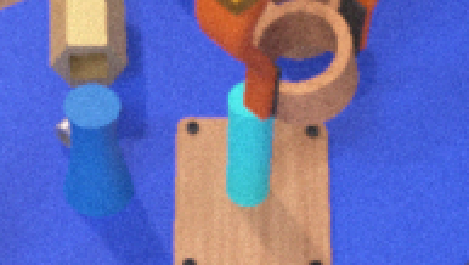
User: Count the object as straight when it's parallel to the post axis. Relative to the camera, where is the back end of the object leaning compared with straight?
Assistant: Toward the camera
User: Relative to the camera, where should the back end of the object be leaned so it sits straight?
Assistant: Away from the camera
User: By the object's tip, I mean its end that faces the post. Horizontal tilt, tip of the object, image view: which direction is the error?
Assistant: Right
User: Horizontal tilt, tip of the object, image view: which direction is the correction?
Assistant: Left
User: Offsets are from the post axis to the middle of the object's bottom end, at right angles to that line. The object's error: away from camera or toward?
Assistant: Away from the camera.
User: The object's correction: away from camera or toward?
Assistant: Toward the camera.
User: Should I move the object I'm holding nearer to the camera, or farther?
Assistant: I should move it nearer.
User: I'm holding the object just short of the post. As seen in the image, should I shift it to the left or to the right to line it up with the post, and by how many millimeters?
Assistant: To the left, 16.9 mm
